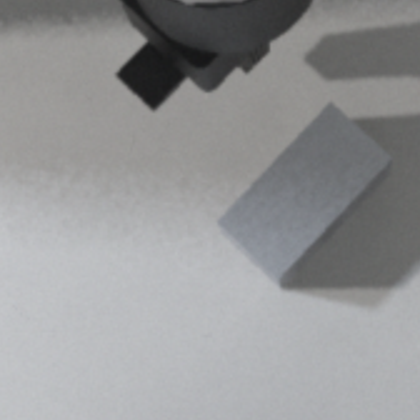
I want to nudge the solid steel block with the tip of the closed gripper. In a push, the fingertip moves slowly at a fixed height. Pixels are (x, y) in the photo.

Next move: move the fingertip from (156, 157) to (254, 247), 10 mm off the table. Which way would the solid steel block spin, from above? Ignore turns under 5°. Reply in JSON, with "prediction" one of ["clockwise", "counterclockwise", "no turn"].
{"prediction": "counterclockwise"}
